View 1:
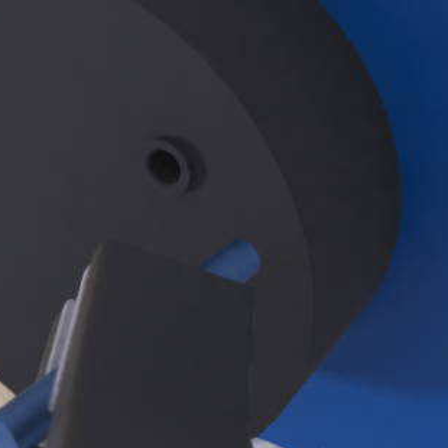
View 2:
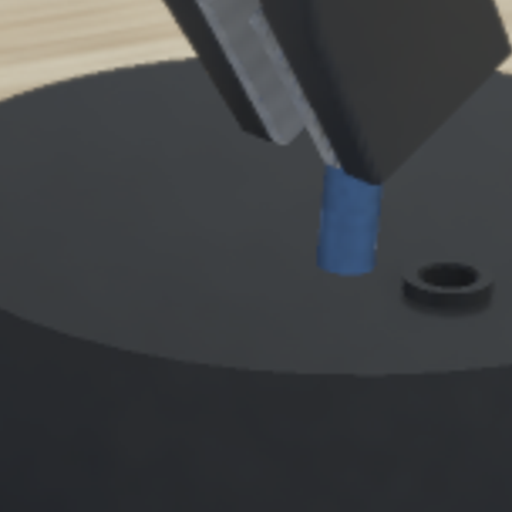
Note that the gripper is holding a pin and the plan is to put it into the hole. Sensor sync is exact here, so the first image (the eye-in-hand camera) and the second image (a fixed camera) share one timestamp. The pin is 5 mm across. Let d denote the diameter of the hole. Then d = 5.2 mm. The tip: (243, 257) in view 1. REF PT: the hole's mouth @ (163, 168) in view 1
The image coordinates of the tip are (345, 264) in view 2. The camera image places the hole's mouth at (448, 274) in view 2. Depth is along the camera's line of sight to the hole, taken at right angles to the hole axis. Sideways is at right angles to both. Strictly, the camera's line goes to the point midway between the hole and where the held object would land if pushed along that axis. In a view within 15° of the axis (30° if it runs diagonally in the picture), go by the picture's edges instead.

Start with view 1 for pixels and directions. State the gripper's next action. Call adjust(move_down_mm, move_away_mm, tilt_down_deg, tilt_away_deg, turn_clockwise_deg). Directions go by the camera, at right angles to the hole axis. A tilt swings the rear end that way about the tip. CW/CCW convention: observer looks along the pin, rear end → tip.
adjust(-15.4, 8.3, 4, -2, 0)
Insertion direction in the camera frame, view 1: [0.44, -0.37, 0.82]
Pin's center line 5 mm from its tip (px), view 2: (350, 208)
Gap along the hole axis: 7.1 mm
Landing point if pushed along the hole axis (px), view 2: (341, 340)
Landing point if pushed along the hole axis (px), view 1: (272, 230)
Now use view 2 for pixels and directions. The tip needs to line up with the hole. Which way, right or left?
Right
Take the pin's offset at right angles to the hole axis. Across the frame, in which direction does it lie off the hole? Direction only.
left
